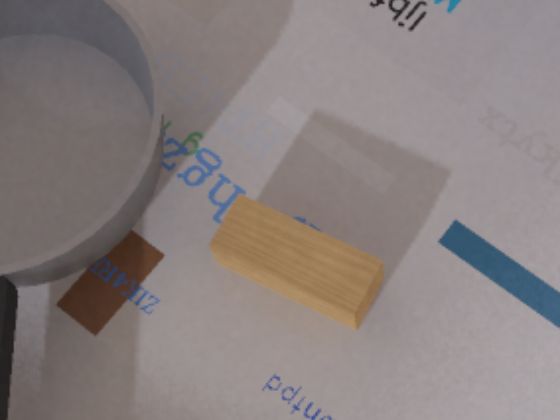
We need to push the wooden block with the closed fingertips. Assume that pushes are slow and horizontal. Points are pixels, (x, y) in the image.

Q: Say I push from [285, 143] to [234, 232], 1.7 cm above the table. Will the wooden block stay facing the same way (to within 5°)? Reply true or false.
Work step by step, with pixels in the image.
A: In the image, it goes mostly down.
The center of mass is at [298, 262]. Projected to the push's height, it's at [297, 258].
The push's line passes left of the center of mass.
Pushing down, left of the center of mass, turns it counterclockwise.
Answer: false
